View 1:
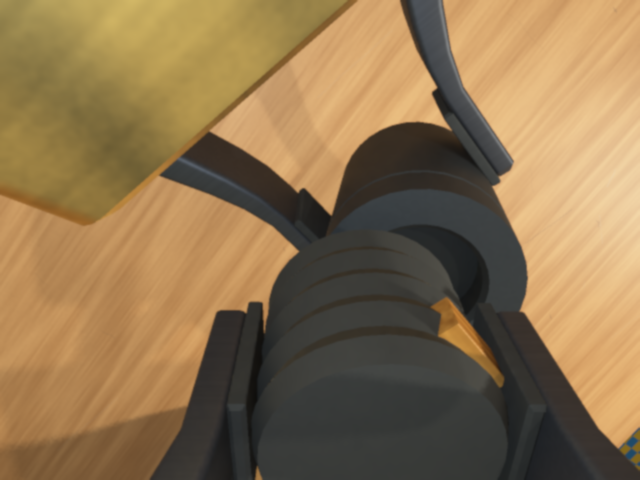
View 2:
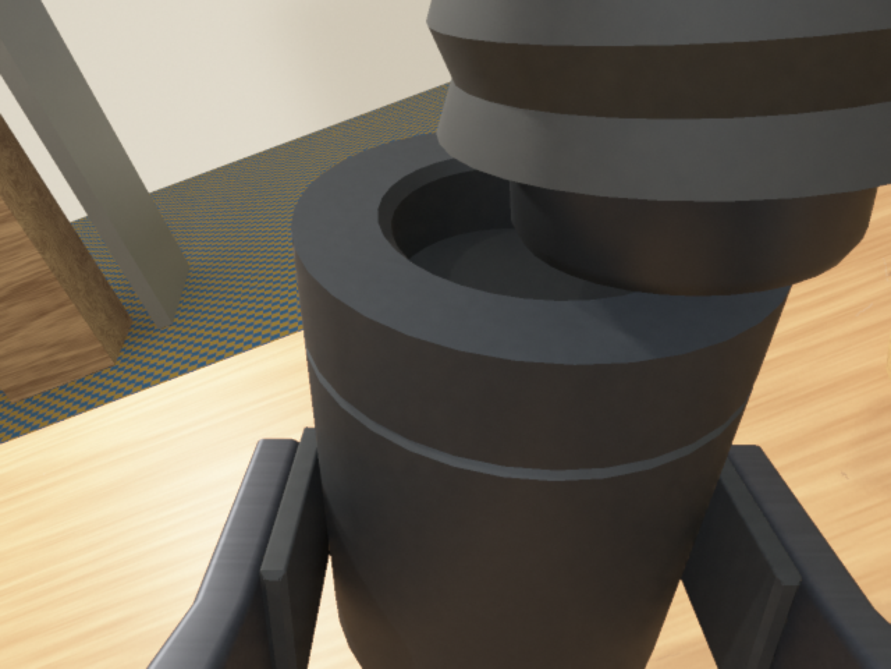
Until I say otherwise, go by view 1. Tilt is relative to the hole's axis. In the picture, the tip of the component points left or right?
left

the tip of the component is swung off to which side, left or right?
left

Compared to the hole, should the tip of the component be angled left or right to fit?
Right.

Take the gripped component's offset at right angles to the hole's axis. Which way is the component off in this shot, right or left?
It's off to the left.

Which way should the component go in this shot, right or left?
It should go right.
